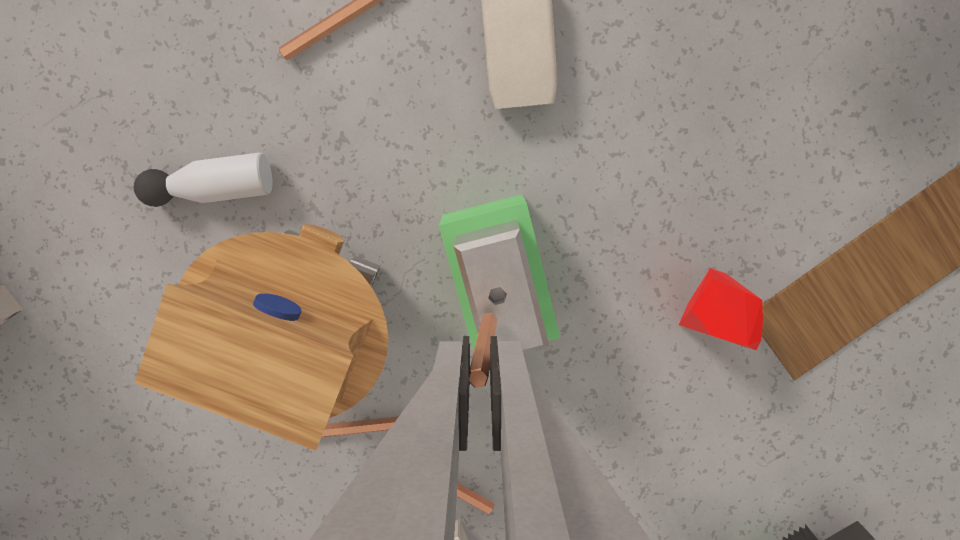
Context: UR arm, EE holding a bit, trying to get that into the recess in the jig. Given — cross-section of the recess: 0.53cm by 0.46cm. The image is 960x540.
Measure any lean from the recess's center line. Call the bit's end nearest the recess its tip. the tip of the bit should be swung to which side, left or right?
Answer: left

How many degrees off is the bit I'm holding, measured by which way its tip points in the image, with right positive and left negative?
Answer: 3.9°

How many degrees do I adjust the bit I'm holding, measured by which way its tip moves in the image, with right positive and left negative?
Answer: -3.9°

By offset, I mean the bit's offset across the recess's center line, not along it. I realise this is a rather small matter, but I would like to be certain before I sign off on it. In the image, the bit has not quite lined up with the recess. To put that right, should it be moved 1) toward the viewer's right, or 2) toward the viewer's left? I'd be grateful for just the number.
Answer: 1

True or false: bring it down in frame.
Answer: False

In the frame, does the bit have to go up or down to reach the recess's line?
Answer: It has to go up in the frame.

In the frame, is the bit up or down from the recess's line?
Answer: It's down from the line in the frame.
